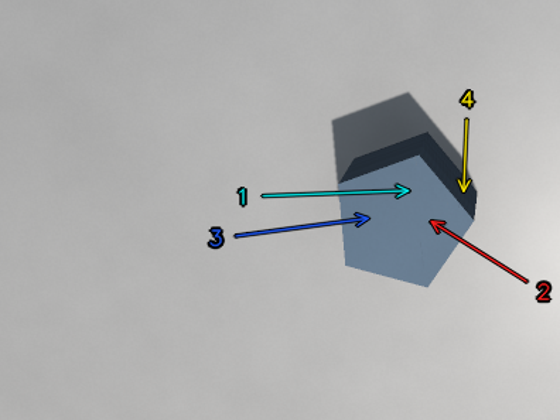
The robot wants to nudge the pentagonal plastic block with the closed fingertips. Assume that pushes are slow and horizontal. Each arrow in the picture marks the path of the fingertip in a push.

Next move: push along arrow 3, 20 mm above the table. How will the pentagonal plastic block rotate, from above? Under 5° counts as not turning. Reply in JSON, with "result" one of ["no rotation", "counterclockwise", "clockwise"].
{"result": "no rotation"}
